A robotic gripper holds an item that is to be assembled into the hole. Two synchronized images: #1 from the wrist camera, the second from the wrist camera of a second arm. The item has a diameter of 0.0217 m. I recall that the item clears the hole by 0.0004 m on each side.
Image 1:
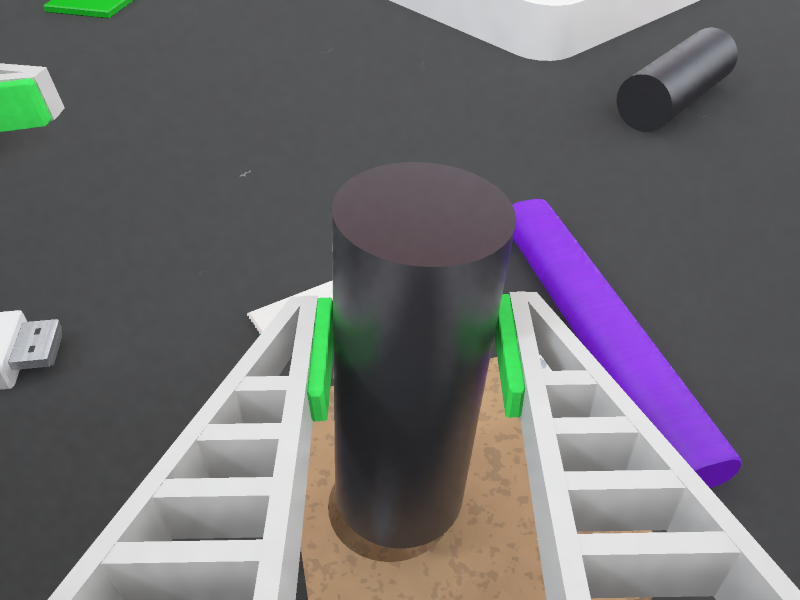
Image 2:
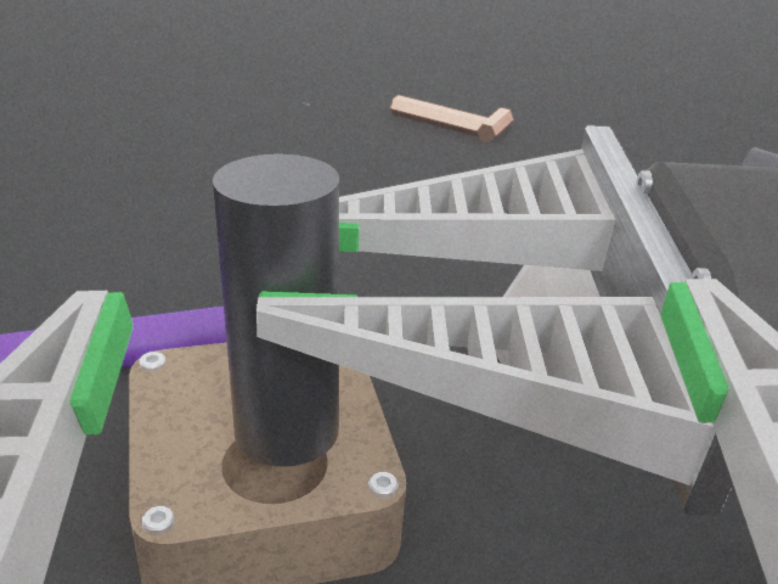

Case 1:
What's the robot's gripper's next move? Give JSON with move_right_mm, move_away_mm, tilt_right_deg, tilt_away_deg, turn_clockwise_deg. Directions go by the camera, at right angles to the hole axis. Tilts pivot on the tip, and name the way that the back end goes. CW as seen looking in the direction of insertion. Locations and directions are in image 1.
{"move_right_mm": -1.5, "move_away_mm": 2.5, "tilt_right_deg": -3, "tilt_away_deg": -1, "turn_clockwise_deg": 0}
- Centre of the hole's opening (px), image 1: (390, 503)
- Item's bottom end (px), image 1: (399, 489)
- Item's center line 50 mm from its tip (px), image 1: (420, 257)
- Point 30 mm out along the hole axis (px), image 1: (388, 395)
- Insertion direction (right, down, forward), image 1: [-0.01, 0.74, 0.67]
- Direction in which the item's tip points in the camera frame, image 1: [-0.06, 0.75, 0.66]
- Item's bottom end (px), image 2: (286, 430)
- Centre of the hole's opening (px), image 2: (275, 463)
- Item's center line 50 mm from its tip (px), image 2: (278, 215)
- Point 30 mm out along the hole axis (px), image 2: (271, 353)
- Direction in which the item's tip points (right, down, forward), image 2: [-0.03, 0.85, 0.52]
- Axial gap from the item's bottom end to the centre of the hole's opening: 8.2 mm
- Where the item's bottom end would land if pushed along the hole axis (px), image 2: (287, 457)
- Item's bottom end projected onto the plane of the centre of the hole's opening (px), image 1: (399, 515)
